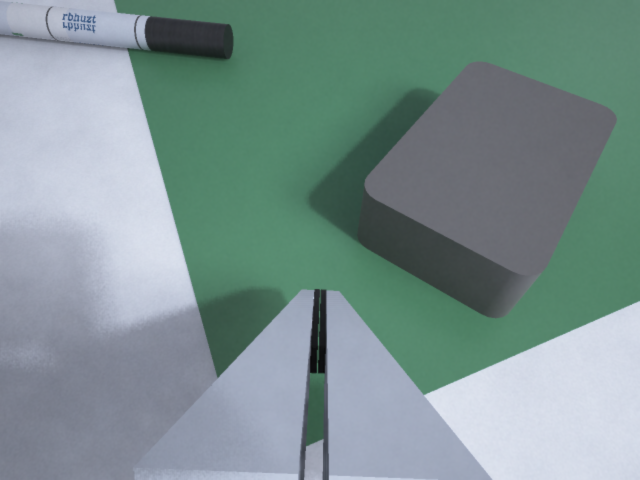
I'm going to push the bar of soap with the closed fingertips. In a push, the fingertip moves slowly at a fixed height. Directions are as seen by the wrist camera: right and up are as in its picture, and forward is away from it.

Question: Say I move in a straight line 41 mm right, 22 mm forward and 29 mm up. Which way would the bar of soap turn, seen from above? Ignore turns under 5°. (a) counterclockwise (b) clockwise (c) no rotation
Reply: c
